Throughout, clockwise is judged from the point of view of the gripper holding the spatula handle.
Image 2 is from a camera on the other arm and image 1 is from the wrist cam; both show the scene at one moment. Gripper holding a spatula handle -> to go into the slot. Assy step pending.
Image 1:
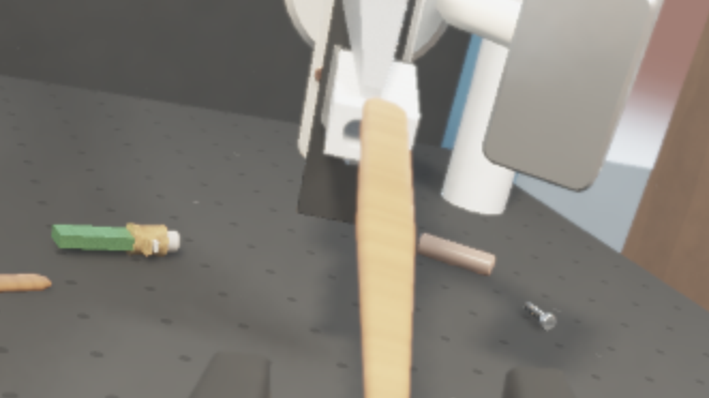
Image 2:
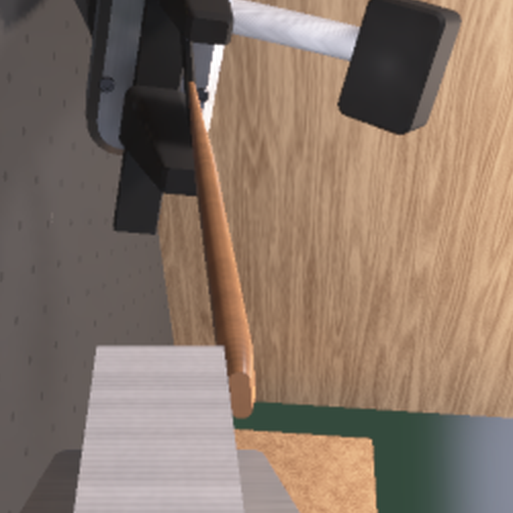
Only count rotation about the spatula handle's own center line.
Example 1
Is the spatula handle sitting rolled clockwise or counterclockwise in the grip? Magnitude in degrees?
13.8 degrees clockwise
